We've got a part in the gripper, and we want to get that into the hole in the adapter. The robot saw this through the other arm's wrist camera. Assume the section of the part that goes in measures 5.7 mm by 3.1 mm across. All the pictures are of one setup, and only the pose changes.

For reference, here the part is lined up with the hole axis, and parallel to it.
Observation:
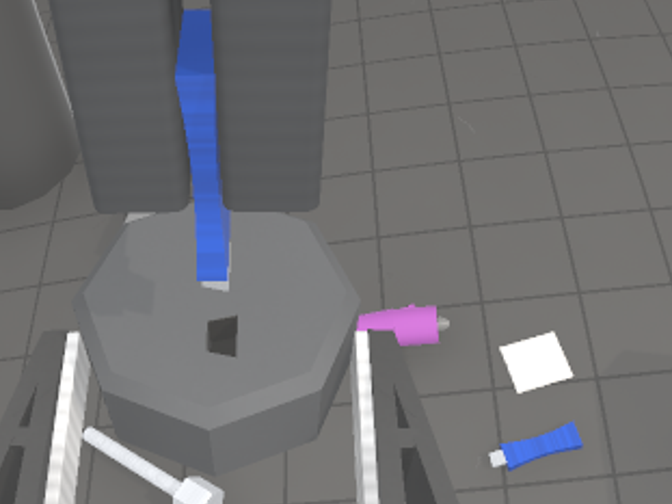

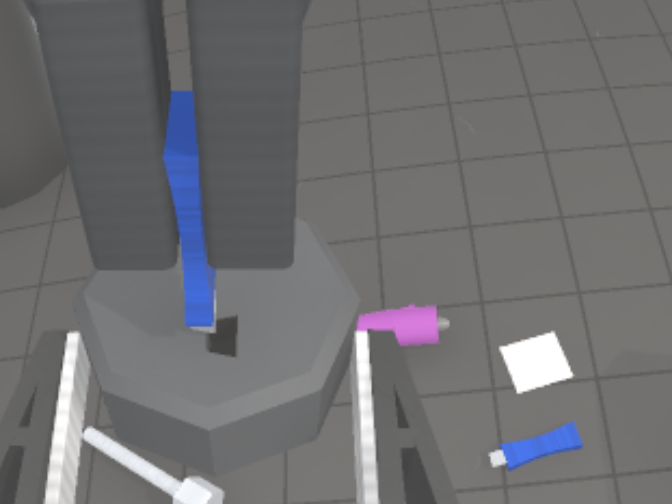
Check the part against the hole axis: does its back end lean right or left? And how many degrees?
0.2 degrees right
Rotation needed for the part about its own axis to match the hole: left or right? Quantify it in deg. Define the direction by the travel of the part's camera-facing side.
0.0 degrees
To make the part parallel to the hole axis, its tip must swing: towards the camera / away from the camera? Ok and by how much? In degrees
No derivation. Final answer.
0.1 degrees towards
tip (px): (203, 316)

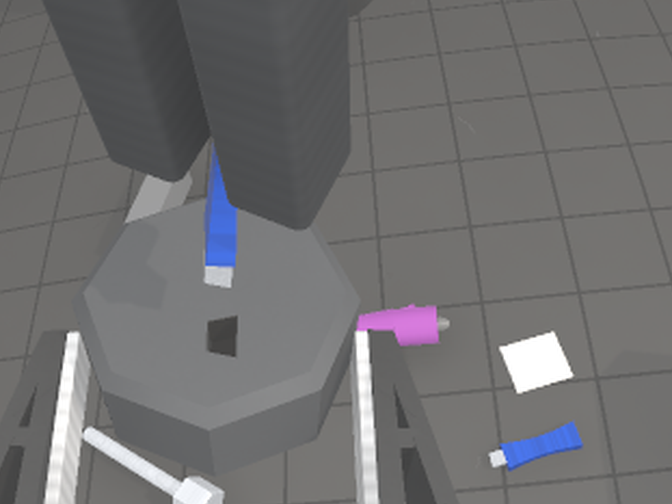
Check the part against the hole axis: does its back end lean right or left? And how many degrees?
6.9 degrees right
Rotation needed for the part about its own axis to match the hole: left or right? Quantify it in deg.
3.4 degrees left
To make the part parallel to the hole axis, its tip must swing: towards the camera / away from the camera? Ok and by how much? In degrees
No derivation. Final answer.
12.2 degrees away
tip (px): (217, 273)

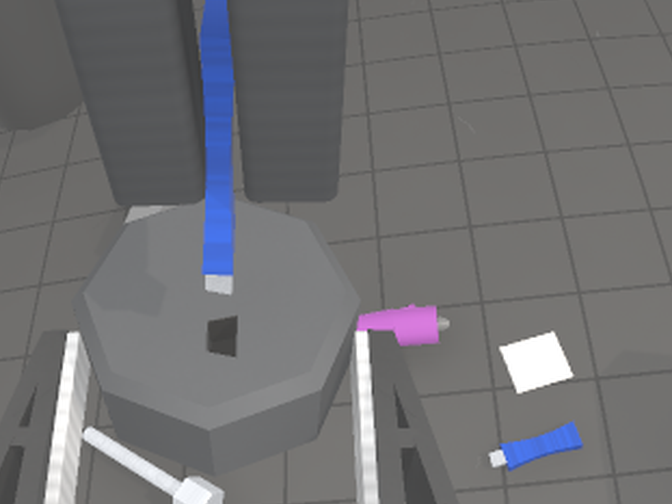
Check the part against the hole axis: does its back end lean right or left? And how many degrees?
3.5 degrees right
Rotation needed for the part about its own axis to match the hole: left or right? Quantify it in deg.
0.0 degrees
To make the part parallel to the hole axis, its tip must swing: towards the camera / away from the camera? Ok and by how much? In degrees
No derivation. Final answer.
10.6 degrees away
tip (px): (219, 279)

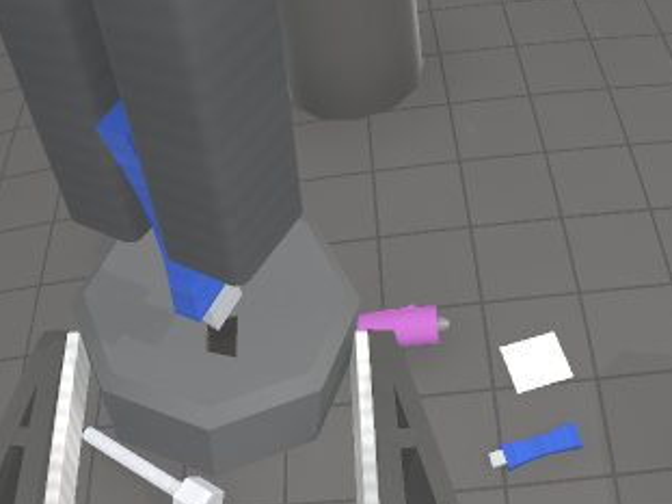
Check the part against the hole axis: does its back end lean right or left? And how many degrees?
9.0 degrees left
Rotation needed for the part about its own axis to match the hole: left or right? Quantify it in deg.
29.1 degrees right
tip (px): (219, 309)
